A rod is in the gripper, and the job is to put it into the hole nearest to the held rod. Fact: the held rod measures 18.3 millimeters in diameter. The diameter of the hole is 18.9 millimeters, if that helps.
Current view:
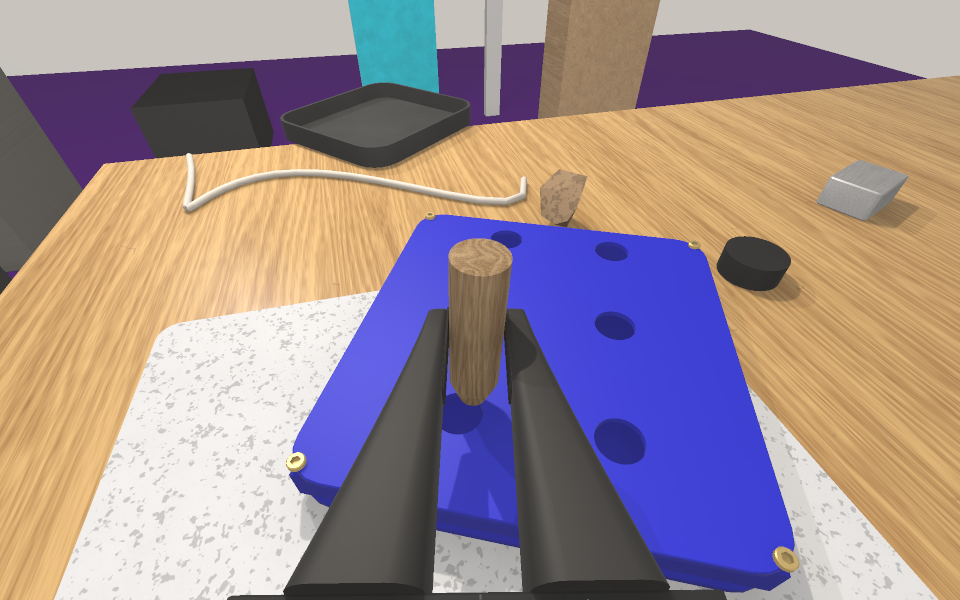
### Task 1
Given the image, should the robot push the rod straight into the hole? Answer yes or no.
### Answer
No. Tilt the rod's tail end 2.4 deg left, pivoting on its leading end. Shift the rod 5.8 mm left and 4.9 mm closer to the camera. Then slide it straight in.

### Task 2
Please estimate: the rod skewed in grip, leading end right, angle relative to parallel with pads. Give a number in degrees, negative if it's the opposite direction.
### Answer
-2.4
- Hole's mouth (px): (458, 412)
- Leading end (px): (473, 394)
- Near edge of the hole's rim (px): (459, 434)
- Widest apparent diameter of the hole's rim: 49 px
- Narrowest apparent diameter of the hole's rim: 41 px
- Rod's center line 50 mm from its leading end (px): (478, 297)
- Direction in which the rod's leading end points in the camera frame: [-0.05, 0.74, 0.68]
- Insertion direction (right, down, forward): [-0.01, 0.74, 0.68]
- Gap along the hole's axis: 4.8 mm
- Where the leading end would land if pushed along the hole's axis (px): (473, 401)
